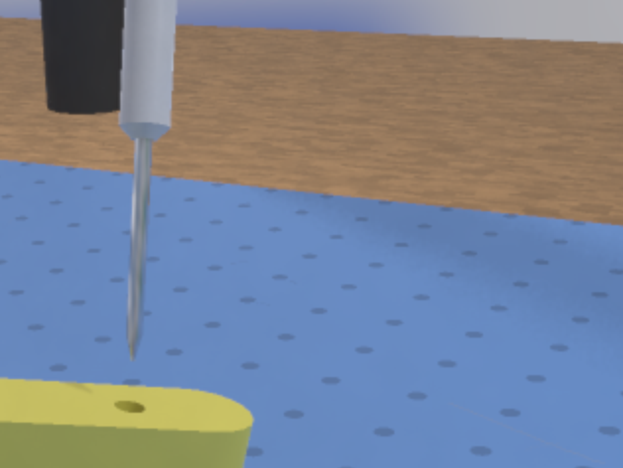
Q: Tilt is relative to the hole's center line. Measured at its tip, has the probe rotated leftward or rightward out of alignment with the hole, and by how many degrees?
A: Rightward, 7°

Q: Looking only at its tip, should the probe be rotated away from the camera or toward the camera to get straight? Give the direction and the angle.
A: Away from the camera, 18°

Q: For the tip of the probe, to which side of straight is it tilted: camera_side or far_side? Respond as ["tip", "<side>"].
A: ["tip", "camera_side"]

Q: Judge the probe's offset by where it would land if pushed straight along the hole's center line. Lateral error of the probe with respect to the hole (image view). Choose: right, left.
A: Left
